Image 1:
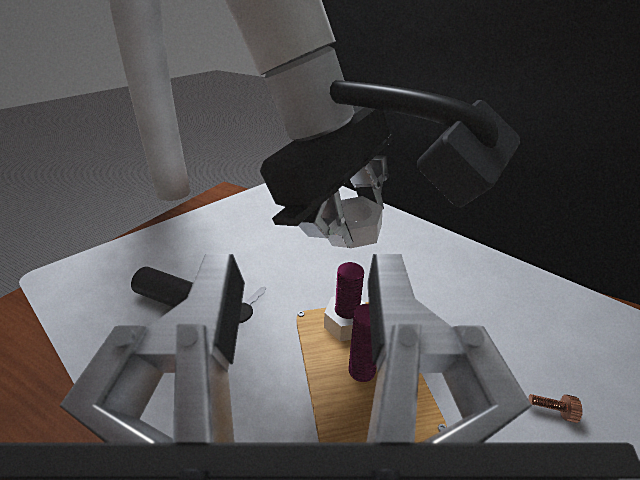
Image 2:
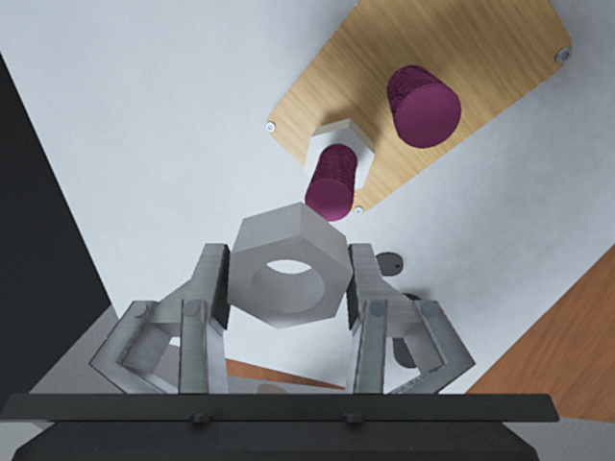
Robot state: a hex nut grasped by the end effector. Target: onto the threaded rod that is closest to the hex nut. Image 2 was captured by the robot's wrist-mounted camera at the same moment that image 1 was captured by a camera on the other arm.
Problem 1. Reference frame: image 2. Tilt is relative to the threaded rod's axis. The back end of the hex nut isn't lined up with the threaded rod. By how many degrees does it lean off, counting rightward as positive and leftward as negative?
+10°
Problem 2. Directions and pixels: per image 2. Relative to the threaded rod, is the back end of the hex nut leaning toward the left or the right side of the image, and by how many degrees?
Toward the right side, 10 degrees
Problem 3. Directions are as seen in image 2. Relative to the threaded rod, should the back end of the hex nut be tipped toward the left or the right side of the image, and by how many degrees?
Toward the left side, 10 degrees
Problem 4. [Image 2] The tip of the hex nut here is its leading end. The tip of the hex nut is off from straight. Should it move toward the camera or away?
toward
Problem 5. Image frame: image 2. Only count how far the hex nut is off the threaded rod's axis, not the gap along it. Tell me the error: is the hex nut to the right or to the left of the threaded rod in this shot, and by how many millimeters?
To the left, 9.6 millimeters
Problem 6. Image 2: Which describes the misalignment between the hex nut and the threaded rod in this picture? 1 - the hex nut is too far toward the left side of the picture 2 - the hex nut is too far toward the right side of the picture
1
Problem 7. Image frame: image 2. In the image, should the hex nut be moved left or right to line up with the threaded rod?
Right
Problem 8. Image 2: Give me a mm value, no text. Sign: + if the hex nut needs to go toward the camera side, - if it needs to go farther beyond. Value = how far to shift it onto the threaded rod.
6.2
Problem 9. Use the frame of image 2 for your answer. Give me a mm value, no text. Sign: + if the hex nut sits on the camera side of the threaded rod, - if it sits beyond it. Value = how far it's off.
-6.2
